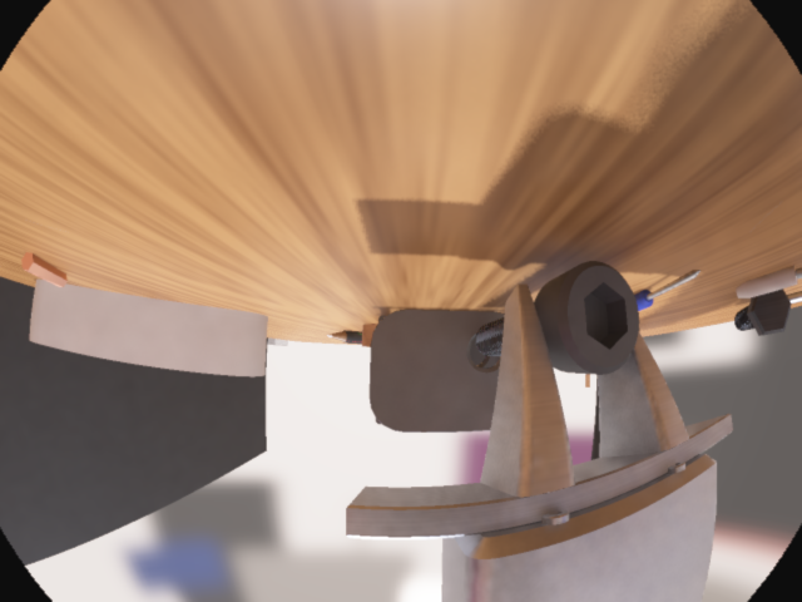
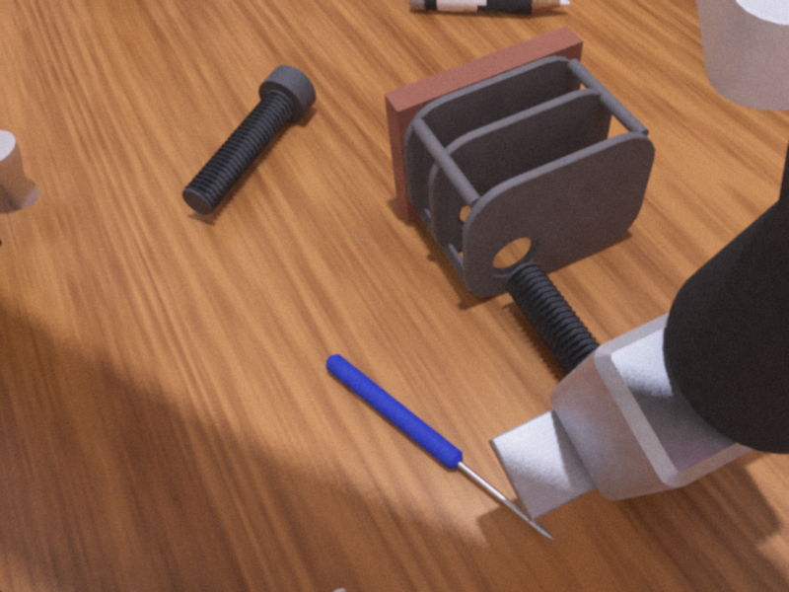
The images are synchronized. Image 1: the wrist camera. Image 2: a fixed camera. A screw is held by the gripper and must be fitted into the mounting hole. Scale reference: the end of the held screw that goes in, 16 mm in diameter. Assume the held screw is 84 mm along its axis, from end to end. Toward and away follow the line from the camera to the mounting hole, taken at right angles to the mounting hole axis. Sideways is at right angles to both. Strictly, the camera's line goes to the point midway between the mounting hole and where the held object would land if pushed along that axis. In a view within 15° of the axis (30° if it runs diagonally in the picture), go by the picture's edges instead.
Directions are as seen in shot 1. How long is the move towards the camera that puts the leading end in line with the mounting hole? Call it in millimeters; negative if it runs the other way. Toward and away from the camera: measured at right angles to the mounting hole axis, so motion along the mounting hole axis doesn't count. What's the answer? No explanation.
0.5
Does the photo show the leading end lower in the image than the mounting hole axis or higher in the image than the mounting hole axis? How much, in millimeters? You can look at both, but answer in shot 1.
Higher, 5.5 mm
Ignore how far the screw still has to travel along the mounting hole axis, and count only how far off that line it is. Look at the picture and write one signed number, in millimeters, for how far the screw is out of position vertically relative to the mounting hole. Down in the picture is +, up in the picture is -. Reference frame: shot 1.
-5.5 mm
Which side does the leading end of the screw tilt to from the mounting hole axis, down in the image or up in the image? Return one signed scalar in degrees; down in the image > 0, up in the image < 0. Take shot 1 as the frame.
0
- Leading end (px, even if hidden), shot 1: (490, 339)
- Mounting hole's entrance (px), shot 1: (487, 351)
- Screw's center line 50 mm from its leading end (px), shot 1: (538, 330)
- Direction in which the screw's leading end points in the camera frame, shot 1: [0.00, 0.19, 0.98]
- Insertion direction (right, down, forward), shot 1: [0.00, 0.19, 0.98]
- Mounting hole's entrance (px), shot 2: (515, 257)
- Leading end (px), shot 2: (521, 275)
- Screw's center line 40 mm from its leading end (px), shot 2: (580, 356)
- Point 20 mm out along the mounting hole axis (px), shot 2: (543, 295)
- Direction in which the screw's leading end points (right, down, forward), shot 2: [-0.42, -0.72, 0.56]
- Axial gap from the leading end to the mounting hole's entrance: 5.2 mm
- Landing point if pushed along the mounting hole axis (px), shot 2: (514, 266)
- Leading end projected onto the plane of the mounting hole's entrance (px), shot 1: (487, 340)
